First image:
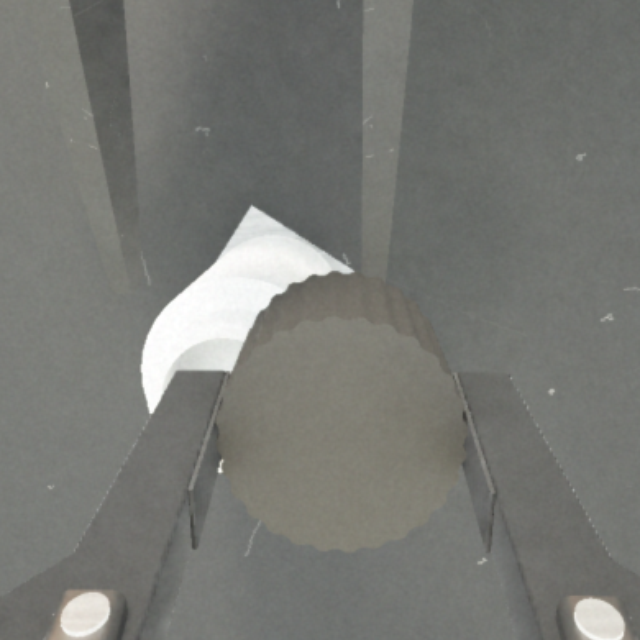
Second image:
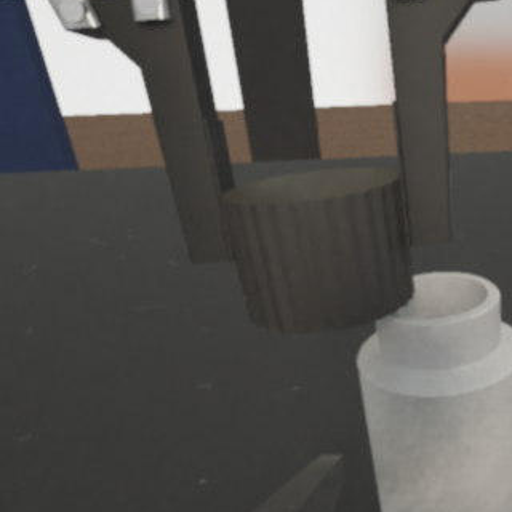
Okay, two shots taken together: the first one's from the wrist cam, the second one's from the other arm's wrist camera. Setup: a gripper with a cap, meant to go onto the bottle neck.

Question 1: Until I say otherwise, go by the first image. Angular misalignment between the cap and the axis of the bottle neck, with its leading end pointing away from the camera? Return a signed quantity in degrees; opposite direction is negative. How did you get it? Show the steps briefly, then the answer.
Leading end at (341, 367)
20 mm back along its center line: (341, 415)
If it were straight, that would be at (339, 408)
The difference has a component of 6.0 px away from the camera
At about 5.8 px/mm, that's 6.0 / 5.8 = 1.0 mm
Its rear end leans asin(1.0 / 20) = 3° that way, so its leading end points toward the camera
Answer: -3
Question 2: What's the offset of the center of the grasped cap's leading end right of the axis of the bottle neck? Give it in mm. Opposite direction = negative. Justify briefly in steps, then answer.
Leading end at (341, 367), bottle neck at (224, 400)
Gap along the axis ≈ 4.3 mm
Pushed straight on, it lands at (341, 360)
Its miss has a component of 101.3 px right
Scale that way ≈ 4.89 px/mm
Offset = 101.3 / 4.89 = 20.7 mm
Answer: +20.7
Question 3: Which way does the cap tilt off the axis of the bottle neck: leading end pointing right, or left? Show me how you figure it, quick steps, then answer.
Leading end at (341, 367)
20 mm back along its center line: (341, 415)
If it were straight, that would be at (339, 408)
The difference has a component of 4.0 px right
At about 6.01 px/mm, that's 4.0 / 6.01 = 0.7 mm
Its rear end leans asin(0.7 / 20) = 2° that way, so its leading end points left
Answer: Left
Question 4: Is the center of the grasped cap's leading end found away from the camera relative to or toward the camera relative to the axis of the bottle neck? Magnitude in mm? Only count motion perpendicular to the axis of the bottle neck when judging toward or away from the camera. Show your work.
The first image: leading end at (341, 367), bottle neck at (224, 400)
The second image: leading end at (333, 300), bottle neck at (436, 295)
Let g be the gap along the axis, d the offset away from the first image's camera, and s the offset to the right in the first image
s ≈ 20.7 mm
In the first image it looks -15.2 mm out along the axis: 0.42 g + 0.9 d - 0.16 s = -15.2
In the second image it looks 0.9 mm out along the axis: 0.92 g + 0.38 d + 0.13 s = 0.9
Solving: g = 4.3 mm, d = -15.2 mm
Answer: Toward, 15.2 mm
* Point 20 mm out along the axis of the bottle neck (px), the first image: (201, 445)
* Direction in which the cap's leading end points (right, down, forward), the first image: [0.02, -0.15, 0.99]
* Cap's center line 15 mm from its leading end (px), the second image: (322, 238)
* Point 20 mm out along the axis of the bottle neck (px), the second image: (429, 218)
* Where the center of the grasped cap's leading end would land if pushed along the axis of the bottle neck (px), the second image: (336, 316)
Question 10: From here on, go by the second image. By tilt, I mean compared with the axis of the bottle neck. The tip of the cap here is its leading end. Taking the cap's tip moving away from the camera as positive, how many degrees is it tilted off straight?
-3°
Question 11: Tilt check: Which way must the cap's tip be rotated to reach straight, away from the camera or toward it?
The tip must be rotated 3° away from the camera.
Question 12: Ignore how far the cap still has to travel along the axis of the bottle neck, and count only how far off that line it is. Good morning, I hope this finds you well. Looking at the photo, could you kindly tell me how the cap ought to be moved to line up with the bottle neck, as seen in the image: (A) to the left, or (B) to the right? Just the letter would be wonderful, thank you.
B
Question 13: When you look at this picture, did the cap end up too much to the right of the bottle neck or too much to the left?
left
